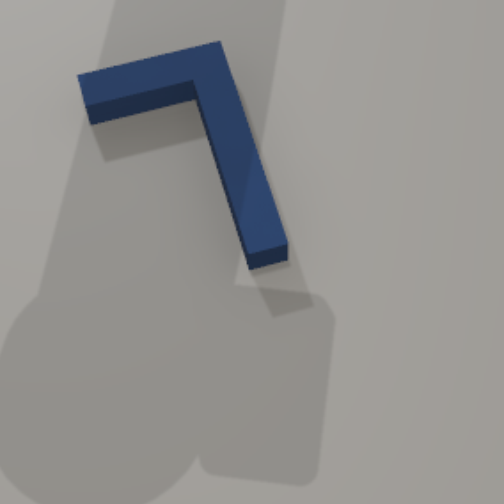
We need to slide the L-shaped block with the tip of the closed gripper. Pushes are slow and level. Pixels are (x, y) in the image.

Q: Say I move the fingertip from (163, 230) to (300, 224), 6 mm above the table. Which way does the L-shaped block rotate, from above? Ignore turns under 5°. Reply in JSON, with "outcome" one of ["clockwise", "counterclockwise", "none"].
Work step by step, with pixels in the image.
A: In the image, it goes mostly right.
The center of mass is at (203, 131).
The push's line passes below the center of mass.
Pushing right, below the center of mass, turns it counterclockwise.
Answer: {"outcome": "counterclockwise"}
